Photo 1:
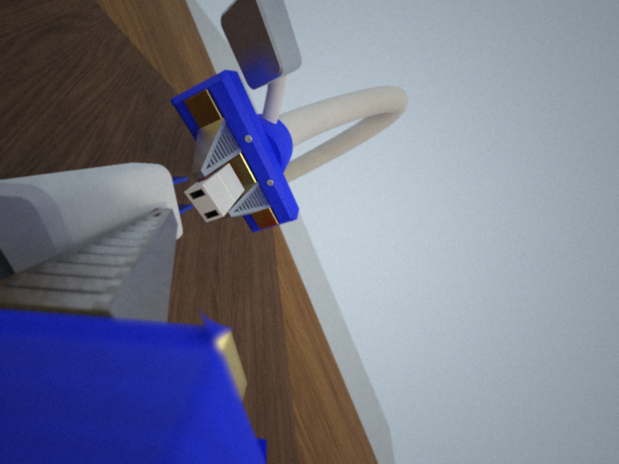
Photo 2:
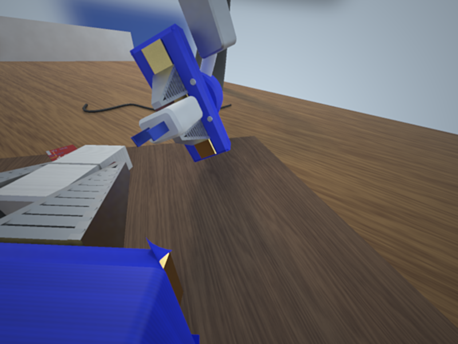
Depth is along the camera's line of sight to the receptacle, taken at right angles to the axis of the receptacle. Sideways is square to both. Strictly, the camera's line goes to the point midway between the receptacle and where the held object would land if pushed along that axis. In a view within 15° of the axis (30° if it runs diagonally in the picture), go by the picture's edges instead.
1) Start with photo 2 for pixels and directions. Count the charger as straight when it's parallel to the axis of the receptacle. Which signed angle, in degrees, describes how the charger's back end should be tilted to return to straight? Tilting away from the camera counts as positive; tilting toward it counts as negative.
+10°
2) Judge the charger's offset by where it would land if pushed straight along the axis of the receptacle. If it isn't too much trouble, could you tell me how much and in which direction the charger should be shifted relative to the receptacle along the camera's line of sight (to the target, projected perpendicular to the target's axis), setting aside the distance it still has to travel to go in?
12 mm away from the camera
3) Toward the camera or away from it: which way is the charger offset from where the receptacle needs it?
Toward
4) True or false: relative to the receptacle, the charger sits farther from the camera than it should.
False
